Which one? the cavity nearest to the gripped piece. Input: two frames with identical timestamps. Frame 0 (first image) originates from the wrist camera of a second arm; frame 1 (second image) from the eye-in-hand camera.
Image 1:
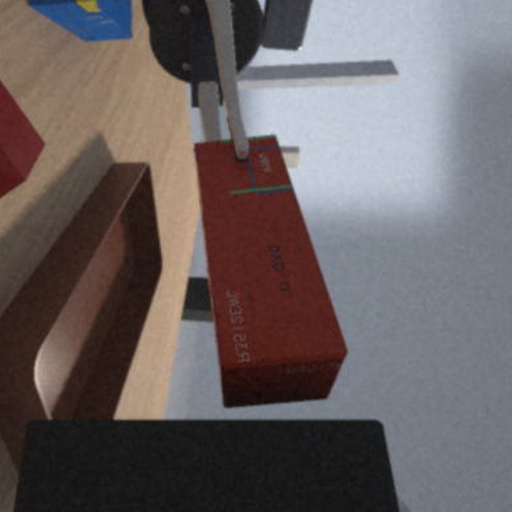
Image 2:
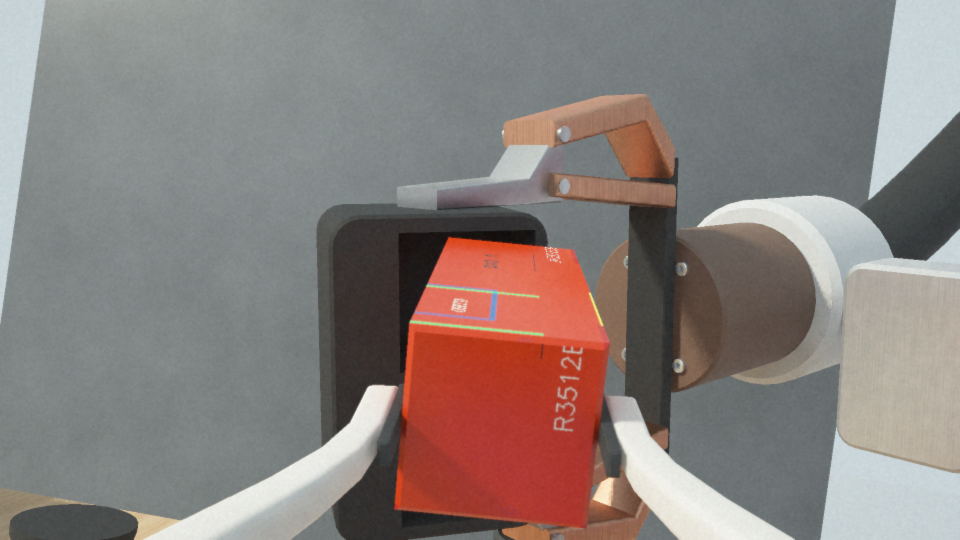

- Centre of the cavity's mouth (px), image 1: [276, 419]
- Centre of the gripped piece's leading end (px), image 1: [280, 385]
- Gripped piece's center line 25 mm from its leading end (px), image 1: [262, 299]
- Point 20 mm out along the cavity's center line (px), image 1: [269, 340]
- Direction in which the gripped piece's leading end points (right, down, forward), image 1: [0.05, 0.71, -0.70]
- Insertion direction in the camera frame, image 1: [0.00, 0.88, -0.47]
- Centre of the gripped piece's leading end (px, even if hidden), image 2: [505, 303]
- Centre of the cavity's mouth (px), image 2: [468, 300]
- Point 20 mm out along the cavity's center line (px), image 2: [488, 315]
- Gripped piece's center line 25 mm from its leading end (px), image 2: [504, 330]
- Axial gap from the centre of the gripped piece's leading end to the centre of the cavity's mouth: 8 mm
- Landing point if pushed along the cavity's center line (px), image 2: [496, 298]
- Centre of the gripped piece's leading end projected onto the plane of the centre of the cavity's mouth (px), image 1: [283, 419]
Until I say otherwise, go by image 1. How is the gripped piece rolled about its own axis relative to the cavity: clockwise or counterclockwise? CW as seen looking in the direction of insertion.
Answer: Clockwise
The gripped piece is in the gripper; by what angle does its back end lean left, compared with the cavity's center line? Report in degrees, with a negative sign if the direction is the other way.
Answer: +6
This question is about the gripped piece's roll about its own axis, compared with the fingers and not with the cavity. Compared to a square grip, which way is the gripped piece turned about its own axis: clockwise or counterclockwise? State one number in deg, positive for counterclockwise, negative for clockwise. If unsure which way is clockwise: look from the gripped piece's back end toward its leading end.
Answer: -3
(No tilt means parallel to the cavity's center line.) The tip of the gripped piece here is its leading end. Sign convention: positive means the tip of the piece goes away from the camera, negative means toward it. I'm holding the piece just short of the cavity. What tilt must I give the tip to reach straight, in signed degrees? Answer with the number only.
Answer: 16
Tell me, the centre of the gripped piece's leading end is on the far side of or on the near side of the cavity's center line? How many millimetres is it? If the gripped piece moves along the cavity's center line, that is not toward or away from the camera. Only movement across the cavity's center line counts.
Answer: 7 mm to the near side
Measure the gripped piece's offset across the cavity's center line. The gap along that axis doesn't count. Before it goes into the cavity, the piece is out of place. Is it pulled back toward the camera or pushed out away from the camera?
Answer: Pulled back
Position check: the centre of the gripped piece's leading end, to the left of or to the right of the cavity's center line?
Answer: Right
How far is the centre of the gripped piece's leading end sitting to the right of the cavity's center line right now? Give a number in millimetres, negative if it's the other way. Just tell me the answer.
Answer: +2
